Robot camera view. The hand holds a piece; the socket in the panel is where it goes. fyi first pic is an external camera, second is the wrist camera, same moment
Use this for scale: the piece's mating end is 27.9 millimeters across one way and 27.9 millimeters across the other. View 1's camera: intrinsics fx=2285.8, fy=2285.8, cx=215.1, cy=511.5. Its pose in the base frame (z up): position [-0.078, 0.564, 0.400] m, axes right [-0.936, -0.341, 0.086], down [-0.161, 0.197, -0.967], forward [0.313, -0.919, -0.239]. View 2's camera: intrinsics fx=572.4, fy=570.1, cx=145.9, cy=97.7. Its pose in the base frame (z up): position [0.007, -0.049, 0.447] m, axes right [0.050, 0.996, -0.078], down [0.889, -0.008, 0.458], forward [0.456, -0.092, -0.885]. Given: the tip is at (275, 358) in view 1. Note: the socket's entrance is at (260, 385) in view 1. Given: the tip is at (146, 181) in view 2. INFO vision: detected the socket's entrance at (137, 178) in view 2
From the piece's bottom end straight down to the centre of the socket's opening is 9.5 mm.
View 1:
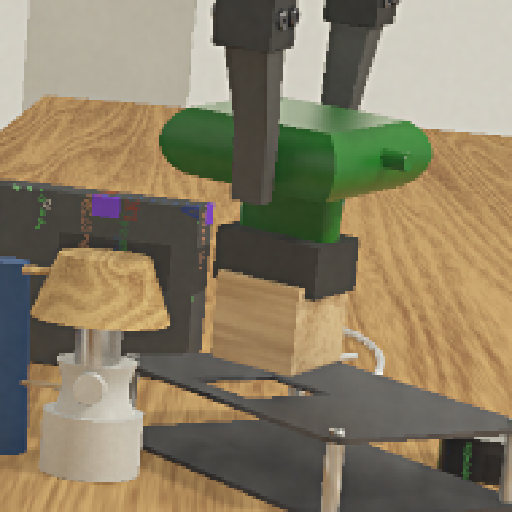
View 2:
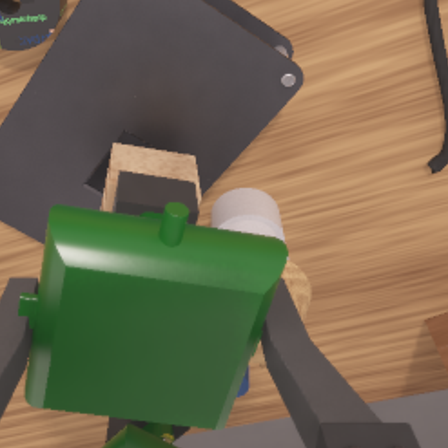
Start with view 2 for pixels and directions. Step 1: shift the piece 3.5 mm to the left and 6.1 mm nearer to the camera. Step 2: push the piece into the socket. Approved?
No. That move goes the wrong way. Swing the piece's rear end 4.2° to the left and 2.7° further from the camera, pivoting on its tip. Twist it 23.0° clockwise, as seen from its rear end. Move the piece 3.5 mm to the left and 6.1 mm further from the camera. Then guide it straight in.
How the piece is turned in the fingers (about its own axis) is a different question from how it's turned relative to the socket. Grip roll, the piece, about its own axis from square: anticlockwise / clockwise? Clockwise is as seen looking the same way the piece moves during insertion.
Clockwise
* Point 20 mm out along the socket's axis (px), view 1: (266, 319)
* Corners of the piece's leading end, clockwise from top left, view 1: (213, 356), (262, 341), (337, 361), (289, 376)
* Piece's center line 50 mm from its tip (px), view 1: (292, 190)
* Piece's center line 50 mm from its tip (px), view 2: (146, 285)
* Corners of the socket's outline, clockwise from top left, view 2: (125, 132), (191, 172), (148, 221), (85, 185)
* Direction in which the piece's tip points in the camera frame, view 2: [0.00, -0.43, 0.90]
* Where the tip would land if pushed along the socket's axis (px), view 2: (148, 166)
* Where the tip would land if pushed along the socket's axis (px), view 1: (272, 390)
